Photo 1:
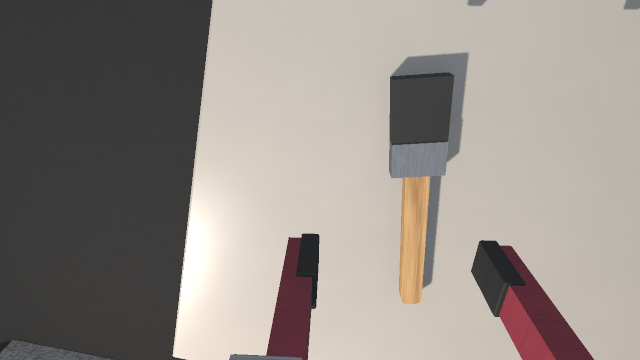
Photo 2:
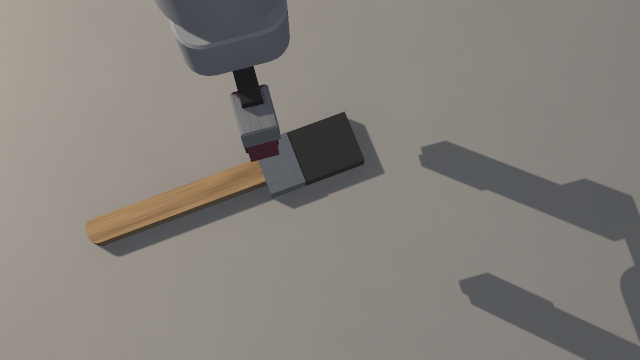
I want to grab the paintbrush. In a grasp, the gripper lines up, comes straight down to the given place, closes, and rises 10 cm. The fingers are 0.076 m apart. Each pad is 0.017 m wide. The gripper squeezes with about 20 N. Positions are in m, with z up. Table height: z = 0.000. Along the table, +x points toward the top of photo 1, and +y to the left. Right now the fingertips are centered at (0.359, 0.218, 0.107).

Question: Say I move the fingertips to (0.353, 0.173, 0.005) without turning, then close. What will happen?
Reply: It's held firmly, and lifts cleanly.
